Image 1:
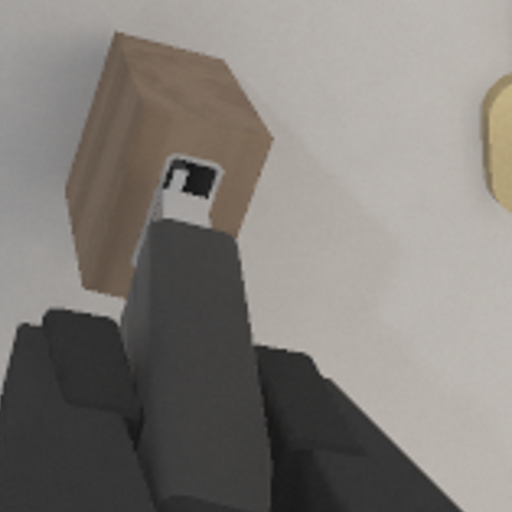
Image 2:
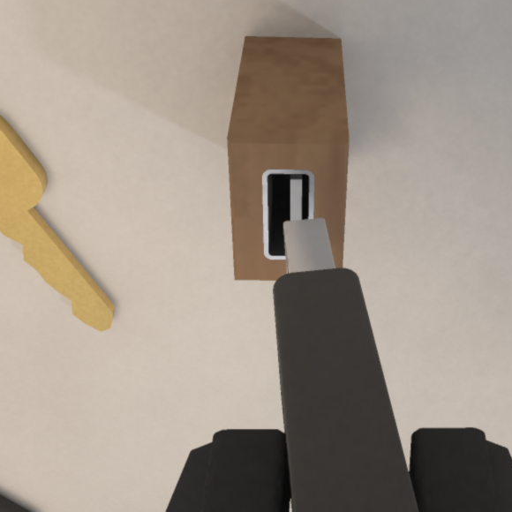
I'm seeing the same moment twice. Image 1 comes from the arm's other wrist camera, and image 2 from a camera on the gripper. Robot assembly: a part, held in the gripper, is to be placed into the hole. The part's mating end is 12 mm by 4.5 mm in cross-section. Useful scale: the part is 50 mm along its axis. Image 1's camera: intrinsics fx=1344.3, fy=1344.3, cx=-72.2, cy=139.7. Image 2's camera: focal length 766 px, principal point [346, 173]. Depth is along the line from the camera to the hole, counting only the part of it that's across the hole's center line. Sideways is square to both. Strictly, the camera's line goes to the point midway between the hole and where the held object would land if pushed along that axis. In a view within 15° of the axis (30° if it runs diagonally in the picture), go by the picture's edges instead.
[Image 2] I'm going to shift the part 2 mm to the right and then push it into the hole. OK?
No. That move goes the wrong way. Tilt the part's tail end 6° to the left and 4° away from the viewer, pivoting on its tip. Turn it 3° clockwise, as seen from its tail end. Move the part 2 mm to the left. Then push it straight in.
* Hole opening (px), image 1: [176, 217]
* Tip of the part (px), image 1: [168, 246]
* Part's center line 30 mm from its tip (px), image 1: [176, 419]
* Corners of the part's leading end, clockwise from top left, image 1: [162, 186], [208, 197], [174, 303], [130, 292]
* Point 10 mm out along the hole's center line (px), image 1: [191, 257]
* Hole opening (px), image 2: [288, 216]
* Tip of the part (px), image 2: [306, 263]
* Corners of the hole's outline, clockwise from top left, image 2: [267, 173], [309, 173], [308, 256], [268, 255]
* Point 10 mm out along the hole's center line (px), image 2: [286, 271]
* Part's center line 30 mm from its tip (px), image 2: [343, 493]
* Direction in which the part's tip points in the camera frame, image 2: [-0.14, -0.50, 0.86]
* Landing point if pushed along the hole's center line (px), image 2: [306, 216]
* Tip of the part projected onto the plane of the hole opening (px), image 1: [156, 211]
